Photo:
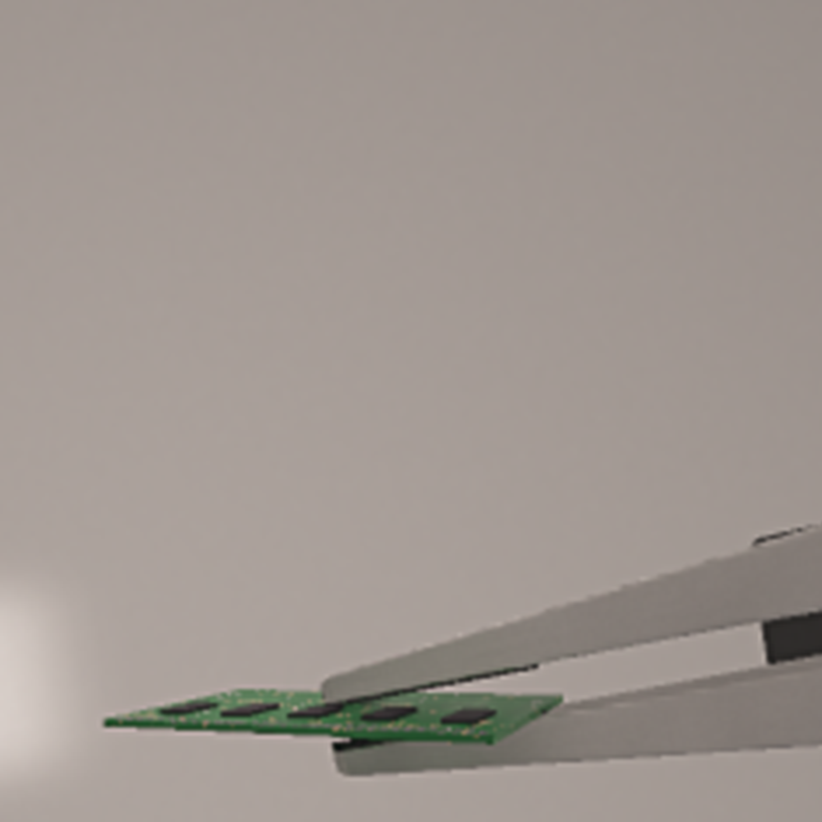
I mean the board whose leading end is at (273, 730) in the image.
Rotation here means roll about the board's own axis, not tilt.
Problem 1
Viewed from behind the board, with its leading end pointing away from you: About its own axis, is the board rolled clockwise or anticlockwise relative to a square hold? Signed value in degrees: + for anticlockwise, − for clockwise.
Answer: 11
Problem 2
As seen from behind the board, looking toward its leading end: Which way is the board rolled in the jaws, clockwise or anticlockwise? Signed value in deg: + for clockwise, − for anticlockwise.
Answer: -11
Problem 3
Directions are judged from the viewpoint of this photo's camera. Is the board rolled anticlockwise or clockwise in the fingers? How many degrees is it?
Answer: 11° clockwise
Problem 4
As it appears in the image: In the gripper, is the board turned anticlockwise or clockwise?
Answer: Clockwise
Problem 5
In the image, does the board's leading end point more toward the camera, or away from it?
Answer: Toward
